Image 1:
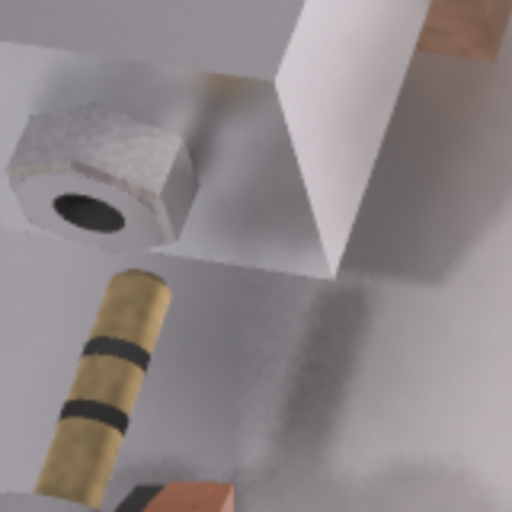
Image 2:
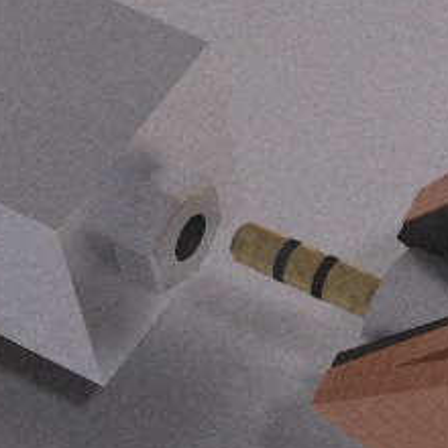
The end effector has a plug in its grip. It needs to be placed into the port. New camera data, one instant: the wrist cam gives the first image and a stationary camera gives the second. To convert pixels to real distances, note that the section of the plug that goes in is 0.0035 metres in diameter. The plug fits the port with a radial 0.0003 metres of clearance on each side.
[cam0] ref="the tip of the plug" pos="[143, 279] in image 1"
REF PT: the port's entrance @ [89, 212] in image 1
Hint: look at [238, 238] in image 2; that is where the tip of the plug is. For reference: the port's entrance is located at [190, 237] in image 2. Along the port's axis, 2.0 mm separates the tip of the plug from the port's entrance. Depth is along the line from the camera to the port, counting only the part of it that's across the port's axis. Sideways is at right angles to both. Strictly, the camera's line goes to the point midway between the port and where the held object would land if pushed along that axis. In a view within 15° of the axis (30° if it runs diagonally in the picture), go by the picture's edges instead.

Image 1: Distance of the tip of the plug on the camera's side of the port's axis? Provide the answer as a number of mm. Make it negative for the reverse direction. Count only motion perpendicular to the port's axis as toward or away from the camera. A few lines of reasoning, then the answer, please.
Image 1: leading end at [143, 279], port at [89, 212]
Image 2: leading end at [238, 238], port at [190, 237]
Let g be the gap along the axis, d the offset away from image 1's camera, and s the offset to the right in image 1
s ≈ 4.1 mm
In image 1 it looks 2.4 mm out along the axis: 0.91 g + 0.42 d - 0.01 s = 2.4
In image 2 it looks -1.5 mm across the axis (down is positive): 0.76 d - 0.65 s = -1.5
Solving: g = 2.0 mm, d = 1.5 mm
Final answer: -1.5

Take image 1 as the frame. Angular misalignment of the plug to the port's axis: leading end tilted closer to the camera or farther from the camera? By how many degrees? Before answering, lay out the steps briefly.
If it were straight, the plug would be seen about 66° from end-on
It's seen about 67° from end-on
Its tail end leans 67 - 66 = 1° farther from the camera, so its leading end points closer to the camera
Final answer: 1° closer

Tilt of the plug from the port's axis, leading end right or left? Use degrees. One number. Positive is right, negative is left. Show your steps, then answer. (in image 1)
Leading end at [143, 279]
10 mm back along its center line: [81, 455]
If it were straight, that would be at [72, 451]
The difference has a component of 10.1 px right
At about 19.46 px/mm, that's 10.1 / 19.46 = 0.5 mm
Its tail end leans asin(0.5 / 10) = 3° that way, so its leading end points left
Final answer: -3

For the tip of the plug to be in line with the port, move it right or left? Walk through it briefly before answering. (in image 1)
Leading end at [143, 279], port at [89, 212]
Gap along the axis ≈ 2.0 mm
Pushed straight in, it lands at [156, 247]
Its miss has a component of 75.3 px right
Scale that way ≈ 18.46 px/mm
Offset = 75.3 / 18.46 = 4.1 mm
Final answer: Left

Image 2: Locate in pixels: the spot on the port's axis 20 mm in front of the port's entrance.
[405, 339]

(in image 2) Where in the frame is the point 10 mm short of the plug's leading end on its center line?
[347, 287]

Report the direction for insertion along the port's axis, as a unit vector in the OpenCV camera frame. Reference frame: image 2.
[-0.85, -0.36, 0.39]

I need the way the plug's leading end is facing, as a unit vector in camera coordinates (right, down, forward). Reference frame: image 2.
[-0.87, -0.35, 0.35]

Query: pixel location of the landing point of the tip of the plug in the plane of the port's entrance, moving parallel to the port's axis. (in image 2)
[218, 229]

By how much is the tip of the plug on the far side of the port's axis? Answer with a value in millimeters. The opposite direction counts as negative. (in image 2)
4.1

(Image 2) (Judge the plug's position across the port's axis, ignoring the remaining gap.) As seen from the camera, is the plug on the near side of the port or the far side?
far
